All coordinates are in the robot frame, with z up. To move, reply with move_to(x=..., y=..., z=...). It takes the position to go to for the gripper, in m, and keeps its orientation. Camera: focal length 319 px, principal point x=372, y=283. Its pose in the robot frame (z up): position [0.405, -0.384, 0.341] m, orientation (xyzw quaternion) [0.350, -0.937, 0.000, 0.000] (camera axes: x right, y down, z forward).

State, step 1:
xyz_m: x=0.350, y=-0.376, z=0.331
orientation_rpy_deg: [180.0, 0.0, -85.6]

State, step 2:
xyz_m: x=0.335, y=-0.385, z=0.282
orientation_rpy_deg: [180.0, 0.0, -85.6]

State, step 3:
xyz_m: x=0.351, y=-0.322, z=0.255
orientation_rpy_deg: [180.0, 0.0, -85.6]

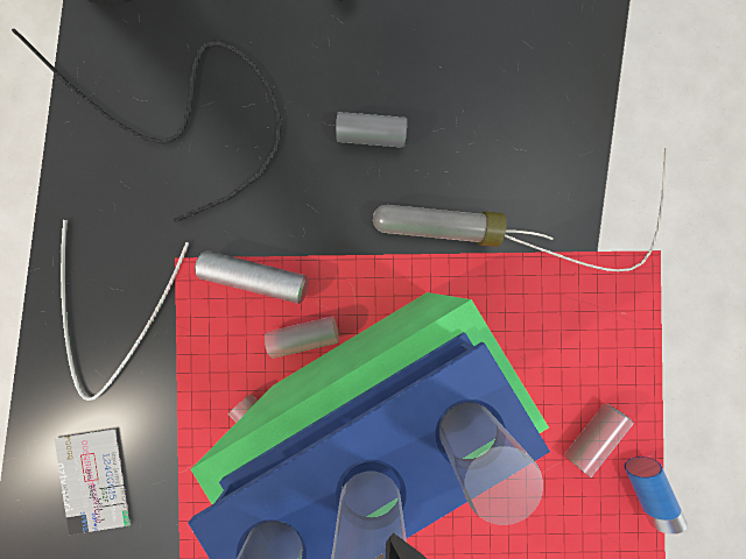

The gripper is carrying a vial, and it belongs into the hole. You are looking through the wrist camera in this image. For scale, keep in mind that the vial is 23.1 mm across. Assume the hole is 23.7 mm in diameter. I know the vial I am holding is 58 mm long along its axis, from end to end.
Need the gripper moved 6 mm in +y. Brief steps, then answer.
Now at x=0.351, y=-0.322, z=0.255
Move by x=0.000, y=0.006, z=0.000
x: 0.351 + 0.000 = 0.351
y: -0.322 + 0.006 = -0.316
z: 0.255 + 0.000 = 0.255
So: move_to(x=0.351, y=-0.316, z=0.255)
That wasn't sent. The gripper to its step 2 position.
move_to(x=0.335, y=-0.385, z=0.282)
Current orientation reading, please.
[180.0, 0.0, -85.6]
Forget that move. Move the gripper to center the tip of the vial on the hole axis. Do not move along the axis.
move_to(x=0.351, y=-0.322, z=0.255)
